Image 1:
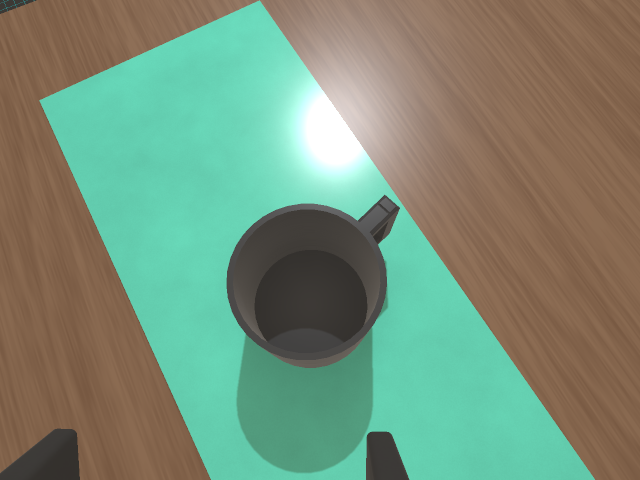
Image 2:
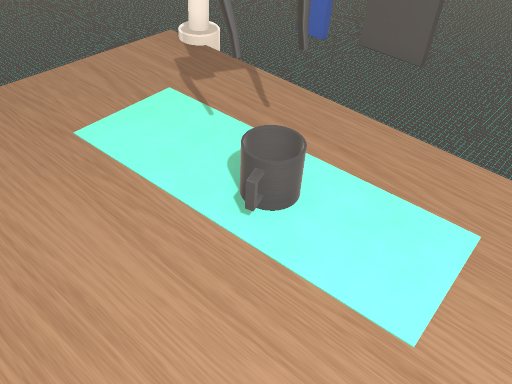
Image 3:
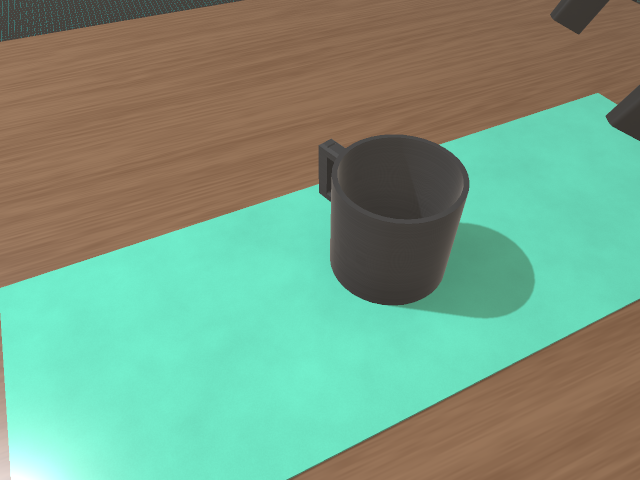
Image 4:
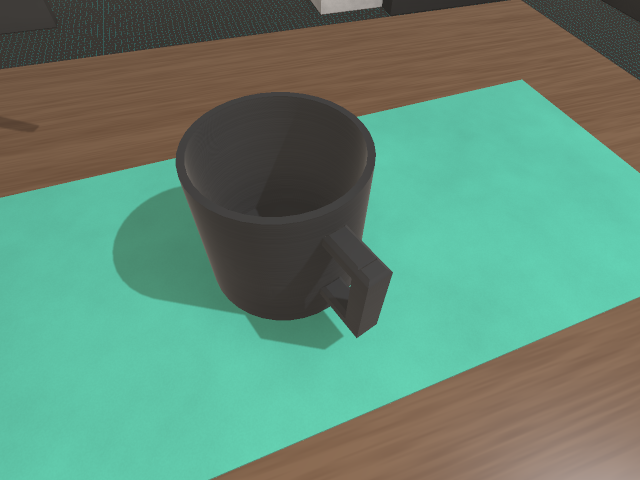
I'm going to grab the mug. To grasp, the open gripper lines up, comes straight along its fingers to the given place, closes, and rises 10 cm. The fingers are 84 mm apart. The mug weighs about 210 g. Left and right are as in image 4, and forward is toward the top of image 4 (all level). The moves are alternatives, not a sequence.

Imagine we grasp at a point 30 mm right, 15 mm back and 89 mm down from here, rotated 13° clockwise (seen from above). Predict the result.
It slips out as the fingers close.

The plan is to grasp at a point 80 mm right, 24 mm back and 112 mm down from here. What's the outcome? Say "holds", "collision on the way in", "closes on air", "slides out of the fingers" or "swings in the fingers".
collision on the way in

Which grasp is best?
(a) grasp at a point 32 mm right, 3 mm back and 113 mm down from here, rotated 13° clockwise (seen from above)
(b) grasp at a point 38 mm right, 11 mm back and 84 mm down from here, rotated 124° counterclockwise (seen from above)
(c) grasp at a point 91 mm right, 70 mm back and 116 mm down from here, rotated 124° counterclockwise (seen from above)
(c)
